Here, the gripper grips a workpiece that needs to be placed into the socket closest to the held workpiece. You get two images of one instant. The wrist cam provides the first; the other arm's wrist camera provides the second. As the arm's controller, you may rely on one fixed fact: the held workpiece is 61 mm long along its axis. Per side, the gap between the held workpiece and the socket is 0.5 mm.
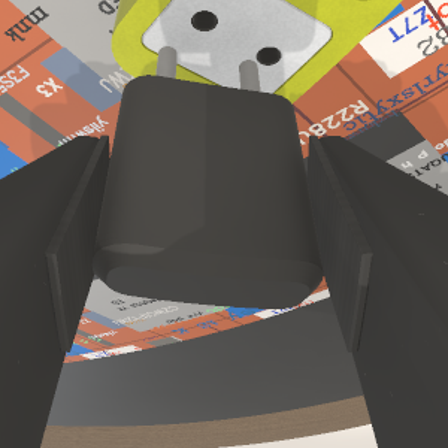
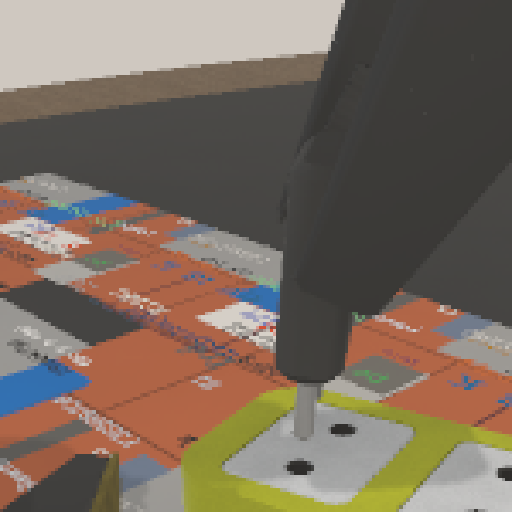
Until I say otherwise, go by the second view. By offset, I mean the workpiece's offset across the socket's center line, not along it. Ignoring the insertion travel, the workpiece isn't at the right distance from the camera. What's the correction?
Bring it closer to the camera.

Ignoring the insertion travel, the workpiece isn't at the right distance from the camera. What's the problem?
It's too far from the camera.

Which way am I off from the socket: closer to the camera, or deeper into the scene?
Deeper into the scene.

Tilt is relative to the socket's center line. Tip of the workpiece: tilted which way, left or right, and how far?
4.9° to the left

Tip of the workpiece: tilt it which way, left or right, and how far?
4.9° to the right

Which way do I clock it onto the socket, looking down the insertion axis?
Clockwise

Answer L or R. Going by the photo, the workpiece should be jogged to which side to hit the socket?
R

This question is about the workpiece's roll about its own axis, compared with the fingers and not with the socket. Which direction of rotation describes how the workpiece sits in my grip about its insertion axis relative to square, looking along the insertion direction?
Clockwise

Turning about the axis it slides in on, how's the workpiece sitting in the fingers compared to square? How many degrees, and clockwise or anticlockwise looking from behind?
11.9 degrees clockwise
